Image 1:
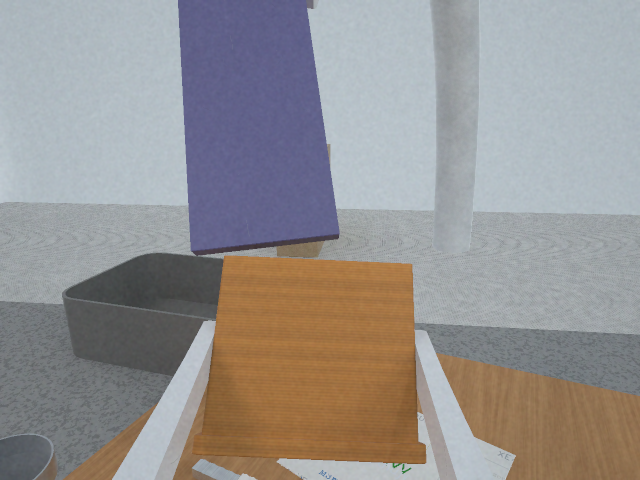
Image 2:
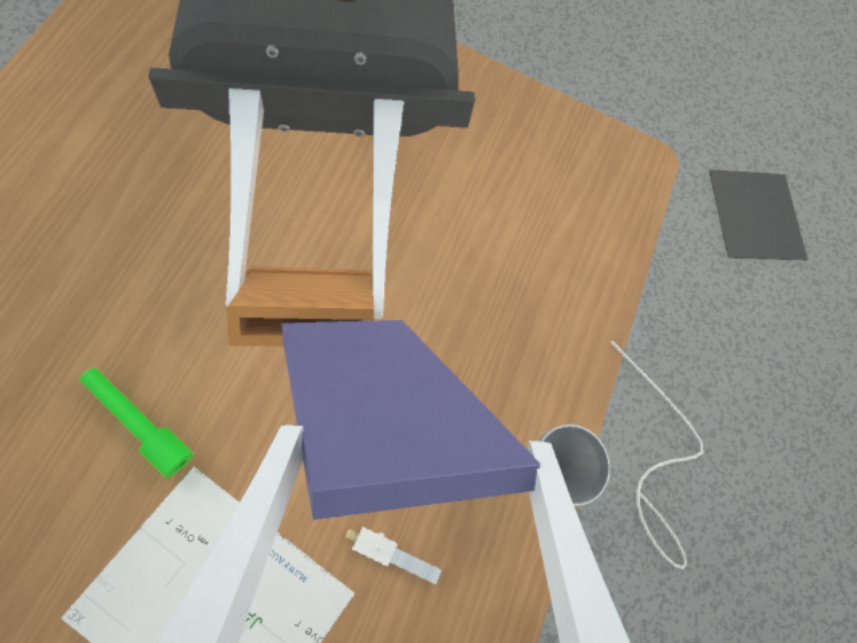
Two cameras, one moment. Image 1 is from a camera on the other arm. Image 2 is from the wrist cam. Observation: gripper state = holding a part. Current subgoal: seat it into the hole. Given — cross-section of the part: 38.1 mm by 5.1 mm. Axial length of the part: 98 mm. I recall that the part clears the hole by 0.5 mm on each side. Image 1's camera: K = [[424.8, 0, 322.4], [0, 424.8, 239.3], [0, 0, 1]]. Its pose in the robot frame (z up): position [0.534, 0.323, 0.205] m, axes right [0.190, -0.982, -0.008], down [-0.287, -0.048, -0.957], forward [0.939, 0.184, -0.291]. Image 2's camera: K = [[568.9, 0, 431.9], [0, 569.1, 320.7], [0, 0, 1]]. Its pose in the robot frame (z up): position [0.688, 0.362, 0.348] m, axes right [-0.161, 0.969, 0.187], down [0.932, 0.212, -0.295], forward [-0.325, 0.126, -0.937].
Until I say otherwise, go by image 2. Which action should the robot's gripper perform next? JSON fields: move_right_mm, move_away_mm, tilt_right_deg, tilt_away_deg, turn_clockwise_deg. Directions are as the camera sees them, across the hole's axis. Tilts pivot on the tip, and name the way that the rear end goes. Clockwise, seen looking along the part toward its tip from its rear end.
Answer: {"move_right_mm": -13.2, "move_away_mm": 3.6, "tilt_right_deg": -9, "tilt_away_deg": 7, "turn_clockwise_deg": 0}
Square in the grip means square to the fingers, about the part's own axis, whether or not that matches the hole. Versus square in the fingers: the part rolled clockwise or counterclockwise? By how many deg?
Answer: Counterclockwise, 1 degree
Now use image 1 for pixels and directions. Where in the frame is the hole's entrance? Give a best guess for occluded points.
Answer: [318, 267]
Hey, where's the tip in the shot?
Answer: [267, 245]
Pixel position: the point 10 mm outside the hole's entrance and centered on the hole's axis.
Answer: [319, 231]
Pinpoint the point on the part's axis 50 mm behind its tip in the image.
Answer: [250, 80]
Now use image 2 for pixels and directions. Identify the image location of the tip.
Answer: [343, 329]
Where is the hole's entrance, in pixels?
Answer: [301, 327]
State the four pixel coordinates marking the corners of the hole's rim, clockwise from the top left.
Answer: [239, 317], [362, 319], [362, 337], [240, 335]
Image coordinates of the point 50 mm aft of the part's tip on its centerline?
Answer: [374, 384]
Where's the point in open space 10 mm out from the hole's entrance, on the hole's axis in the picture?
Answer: [298, 338]
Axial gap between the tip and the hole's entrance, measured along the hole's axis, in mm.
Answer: 4.9 mm
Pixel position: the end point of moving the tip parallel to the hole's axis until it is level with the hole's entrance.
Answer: [344, 323]
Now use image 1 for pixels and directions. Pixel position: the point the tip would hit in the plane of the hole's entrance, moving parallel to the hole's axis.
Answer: [265, 263]
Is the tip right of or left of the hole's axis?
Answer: Left
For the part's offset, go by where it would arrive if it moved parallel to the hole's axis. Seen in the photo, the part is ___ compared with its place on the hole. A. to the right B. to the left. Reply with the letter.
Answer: B
